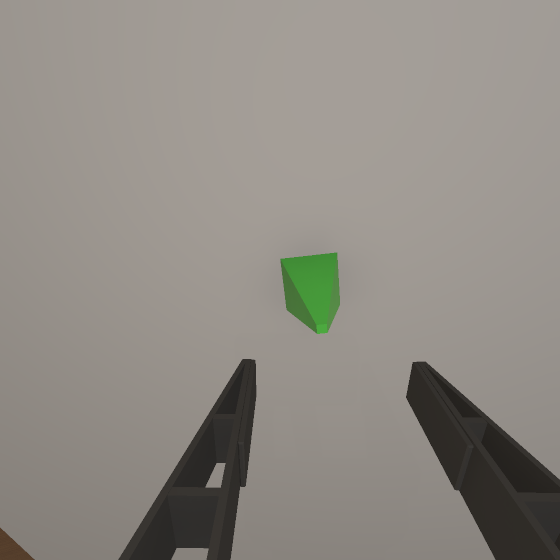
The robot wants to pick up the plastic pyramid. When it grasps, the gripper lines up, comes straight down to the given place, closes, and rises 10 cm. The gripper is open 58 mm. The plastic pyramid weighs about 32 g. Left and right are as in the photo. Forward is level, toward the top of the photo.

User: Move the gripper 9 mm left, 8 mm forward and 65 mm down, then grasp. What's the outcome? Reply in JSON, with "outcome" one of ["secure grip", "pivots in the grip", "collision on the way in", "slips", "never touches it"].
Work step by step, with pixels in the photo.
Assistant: Open fingertips: (249, 291) and (350, 292)
Their height above the table: 35 mm
Way in: clear.
The fingers overlap it by 29 mm from their tips.
Width at the pads: 20 mm
Once gripped, the pads press on it about 15° from head-on.
Weight: about 32 g
Center of mass: (313, 292), 5 mm horizontally from the middle of where it's gripped
The pads can hold that.
Answer: {"outcome": "secure grip"}
